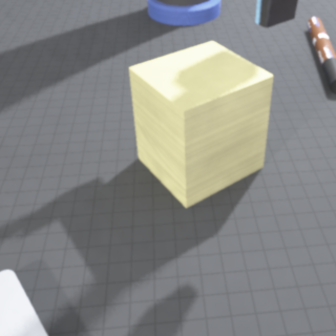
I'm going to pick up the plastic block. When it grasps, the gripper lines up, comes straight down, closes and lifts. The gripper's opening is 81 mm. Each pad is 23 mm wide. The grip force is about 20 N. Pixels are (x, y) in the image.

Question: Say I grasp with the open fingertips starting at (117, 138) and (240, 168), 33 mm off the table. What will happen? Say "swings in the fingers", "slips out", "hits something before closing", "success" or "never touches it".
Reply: slips out
